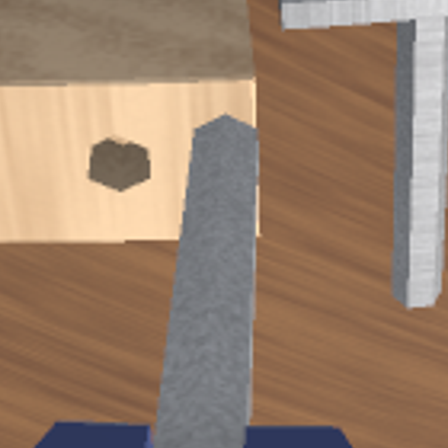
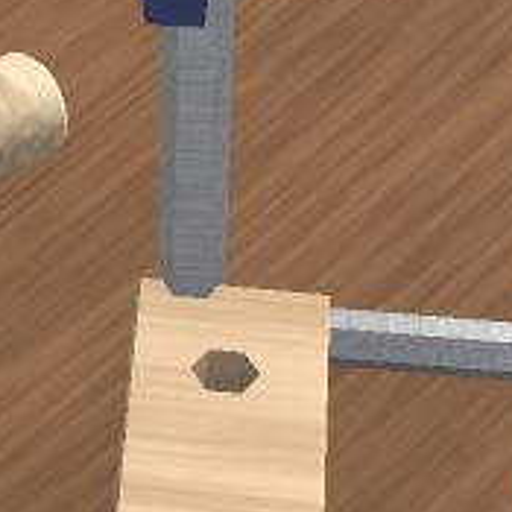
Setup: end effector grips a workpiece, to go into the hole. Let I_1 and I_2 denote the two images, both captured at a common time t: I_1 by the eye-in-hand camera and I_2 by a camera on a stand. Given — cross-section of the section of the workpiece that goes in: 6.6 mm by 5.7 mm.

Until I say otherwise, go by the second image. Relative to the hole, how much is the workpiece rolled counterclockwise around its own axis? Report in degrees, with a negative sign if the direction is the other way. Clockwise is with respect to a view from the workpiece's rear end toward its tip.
0.0
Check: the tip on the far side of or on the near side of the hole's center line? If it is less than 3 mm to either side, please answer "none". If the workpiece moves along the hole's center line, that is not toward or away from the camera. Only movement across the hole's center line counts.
far side
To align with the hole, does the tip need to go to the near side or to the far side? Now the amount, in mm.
10.2 mm to the near side
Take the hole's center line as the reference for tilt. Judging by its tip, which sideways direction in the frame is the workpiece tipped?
Right
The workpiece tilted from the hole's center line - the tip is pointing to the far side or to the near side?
far side
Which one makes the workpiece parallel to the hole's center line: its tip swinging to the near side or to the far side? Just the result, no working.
near side
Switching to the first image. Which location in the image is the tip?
(226, 141)
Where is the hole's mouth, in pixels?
(117, 164)
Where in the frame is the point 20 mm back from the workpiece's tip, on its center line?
(215, 278)
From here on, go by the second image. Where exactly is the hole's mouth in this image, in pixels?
(225, 371)
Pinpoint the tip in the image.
(191, 279)
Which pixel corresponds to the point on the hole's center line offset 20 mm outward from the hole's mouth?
(244, 214)
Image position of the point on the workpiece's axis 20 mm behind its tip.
(195, 132)
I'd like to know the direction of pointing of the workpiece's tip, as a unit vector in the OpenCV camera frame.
[0.05, 0.68, 0.73]
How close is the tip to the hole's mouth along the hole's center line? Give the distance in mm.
2.5 mm
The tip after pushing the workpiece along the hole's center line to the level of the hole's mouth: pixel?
(189, 298)
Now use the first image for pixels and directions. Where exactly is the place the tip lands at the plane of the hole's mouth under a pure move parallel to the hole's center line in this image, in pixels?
(225, 126)
